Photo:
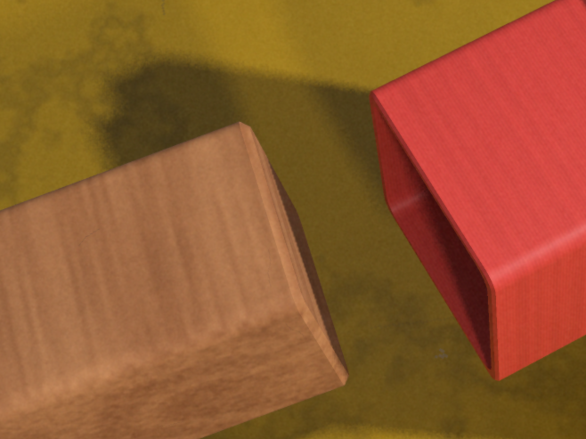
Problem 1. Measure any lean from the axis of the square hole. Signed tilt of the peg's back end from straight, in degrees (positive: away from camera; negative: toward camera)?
+11°
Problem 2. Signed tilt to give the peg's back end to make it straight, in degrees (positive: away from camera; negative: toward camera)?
-11°
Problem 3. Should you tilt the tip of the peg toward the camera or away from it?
away
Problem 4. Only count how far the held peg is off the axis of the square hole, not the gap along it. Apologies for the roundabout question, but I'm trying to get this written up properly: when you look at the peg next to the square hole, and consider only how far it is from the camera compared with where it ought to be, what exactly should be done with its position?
Move it closer to the camera
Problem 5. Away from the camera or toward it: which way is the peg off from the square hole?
away
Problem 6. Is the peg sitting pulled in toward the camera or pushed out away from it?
Pushed out away from the camera, 8.5 mm.
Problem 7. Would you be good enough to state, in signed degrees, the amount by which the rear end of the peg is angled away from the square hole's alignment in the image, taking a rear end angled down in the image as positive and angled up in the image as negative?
-7°
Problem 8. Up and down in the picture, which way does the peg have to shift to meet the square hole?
Down
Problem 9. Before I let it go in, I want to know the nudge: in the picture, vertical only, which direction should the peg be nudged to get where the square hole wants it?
Down
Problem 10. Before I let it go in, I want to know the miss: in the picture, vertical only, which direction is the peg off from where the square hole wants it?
Up
